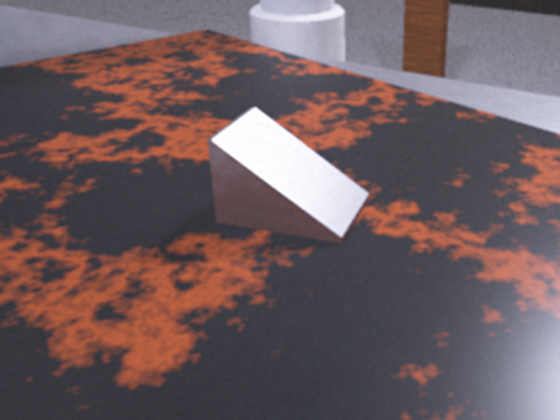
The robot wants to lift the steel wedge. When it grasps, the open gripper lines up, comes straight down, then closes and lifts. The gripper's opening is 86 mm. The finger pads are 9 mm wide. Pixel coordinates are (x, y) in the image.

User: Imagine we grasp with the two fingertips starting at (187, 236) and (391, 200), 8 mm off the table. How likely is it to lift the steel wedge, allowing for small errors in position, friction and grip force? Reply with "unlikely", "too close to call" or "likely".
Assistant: unlikely
